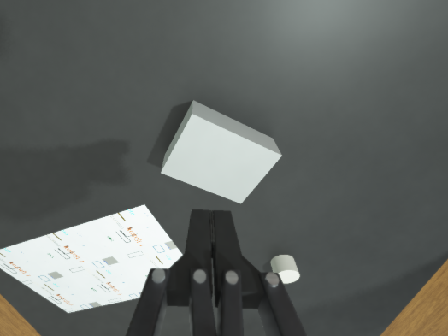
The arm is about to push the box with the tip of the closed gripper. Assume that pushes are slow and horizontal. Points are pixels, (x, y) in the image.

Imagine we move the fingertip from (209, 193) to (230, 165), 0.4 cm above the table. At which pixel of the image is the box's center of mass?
(218, 154)

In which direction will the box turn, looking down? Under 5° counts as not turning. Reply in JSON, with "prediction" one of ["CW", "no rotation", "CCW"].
{"prediction": "CCW"}
